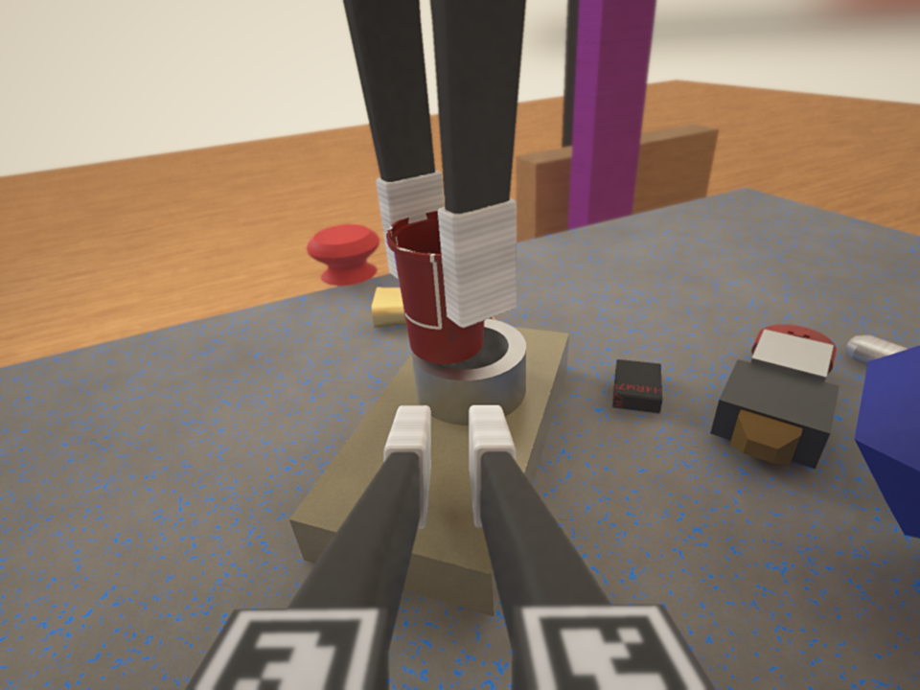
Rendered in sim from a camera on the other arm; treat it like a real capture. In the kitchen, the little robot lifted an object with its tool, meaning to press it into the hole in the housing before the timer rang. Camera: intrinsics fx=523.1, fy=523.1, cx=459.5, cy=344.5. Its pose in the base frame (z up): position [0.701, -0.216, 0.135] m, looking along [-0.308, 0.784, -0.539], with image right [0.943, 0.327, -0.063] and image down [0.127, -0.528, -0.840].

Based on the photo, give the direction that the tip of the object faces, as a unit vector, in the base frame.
[-0.05, 0.04, -1.00]

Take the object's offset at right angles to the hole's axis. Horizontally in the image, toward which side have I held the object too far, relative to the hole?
The left.

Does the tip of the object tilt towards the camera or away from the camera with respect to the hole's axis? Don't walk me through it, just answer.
Away

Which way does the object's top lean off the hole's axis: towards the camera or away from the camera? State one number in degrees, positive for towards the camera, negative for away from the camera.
+3

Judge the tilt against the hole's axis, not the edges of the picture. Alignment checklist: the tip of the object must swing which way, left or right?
right

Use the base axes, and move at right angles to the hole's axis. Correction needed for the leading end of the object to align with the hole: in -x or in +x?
+x

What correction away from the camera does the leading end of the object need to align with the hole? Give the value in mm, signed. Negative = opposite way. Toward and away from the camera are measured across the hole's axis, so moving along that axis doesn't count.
-1.0

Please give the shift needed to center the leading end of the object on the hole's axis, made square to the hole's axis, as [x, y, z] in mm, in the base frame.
[7.2, 1.8, 0.0]

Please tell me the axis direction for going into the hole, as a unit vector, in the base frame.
[0.00, 0.00, -1.00]
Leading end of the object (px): (446, 341)
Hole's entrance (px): (468, 346)
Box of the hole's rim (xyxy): [428, 325, 508, 369]
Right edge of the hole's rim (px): (508, 343)
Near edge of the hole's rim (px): (470, 369)
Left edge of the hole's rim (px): (428, 349)
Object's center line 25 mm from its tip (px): (443, 277)
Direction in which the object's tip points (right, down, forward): [0.03, 0.81, 0.59]
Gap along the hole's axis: 2.0 mm
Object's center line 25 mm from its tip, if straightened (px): (440, 275)
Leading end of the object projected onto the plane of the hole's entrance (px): (447, 346)
